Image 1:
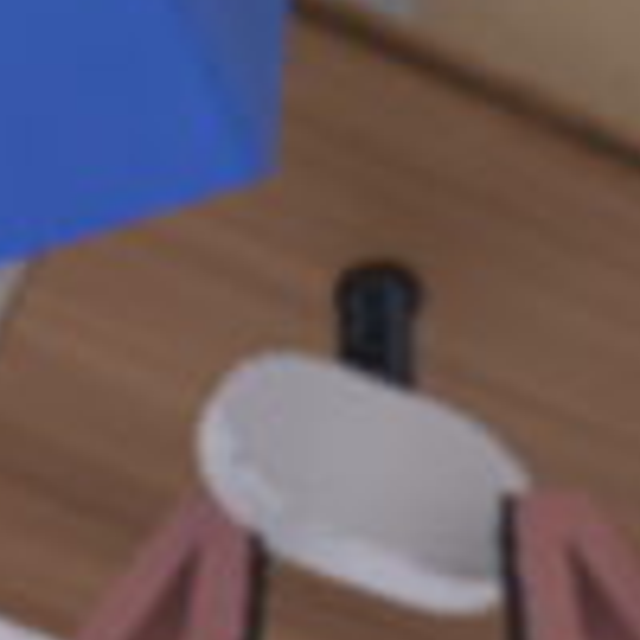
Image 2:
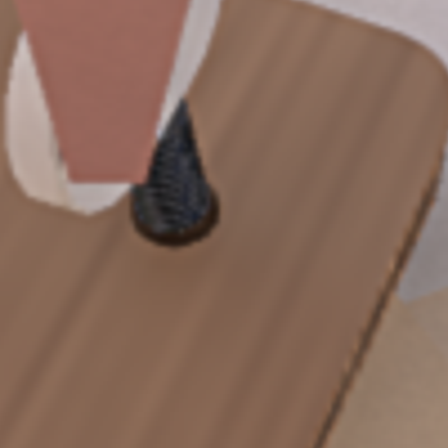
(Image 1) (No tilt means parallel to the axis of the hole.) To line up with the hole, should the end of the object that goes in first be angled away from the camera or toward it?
away

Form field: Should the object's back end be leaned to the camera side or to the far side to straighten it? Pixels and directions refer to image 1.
The back end should be leaned 7.2° to the camera side.

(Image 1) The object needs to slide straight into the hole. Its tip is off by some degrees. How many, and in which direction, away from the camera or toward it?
7.2 degrees, toward the camera.
